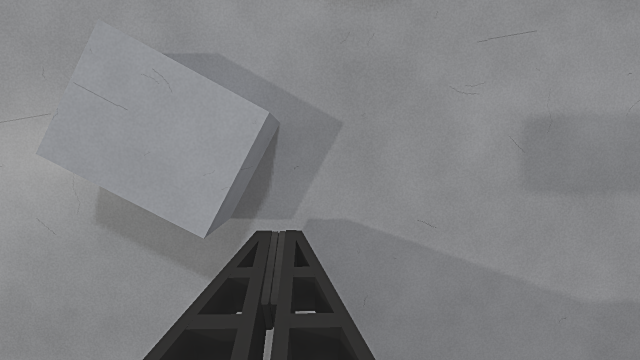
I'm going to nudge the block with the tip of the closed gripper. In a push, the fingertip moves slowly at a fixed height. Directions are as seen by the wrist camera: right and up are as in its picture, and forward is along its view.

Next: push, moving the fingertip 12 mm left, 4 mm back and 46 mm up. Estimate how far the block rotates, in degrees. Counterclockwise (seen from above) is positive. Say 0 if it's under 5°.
17

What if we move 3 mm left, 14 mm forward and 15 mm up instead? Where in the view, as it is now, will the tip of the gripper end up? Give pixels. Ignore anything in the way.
(278, 198)

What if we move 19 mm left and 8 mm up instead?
(225, 220)

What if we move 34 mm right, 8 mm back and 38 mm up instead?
(386, 127)

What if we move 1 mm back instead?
(279, 245)

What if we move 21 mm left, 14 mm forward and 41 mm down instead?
(231, 341)
